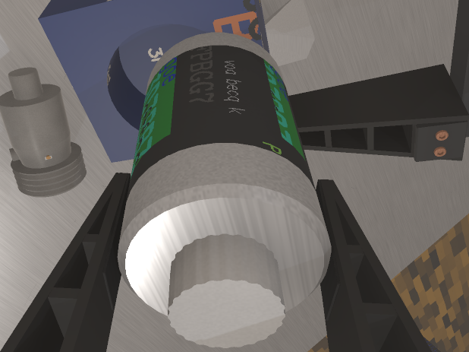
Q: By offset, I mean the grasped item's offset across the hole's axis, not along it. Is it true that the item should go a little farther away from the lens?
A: Yes
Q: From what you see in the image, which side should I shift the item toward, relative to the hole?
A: The left
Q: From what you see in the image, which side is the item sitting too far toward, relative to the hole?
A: The right
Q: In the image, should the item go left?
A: Yes
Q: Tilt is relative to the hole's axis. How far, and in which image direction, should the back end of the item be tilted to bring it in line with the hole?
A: 3° to the left
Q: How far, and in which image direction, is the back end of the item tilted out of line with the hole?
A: 3° to the right
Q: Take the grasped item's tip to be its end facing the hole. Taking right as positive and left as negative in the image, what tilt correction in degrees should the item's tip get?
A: 3°
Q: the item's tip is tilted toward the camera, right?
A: no
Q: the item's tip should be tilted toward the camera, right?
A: yes
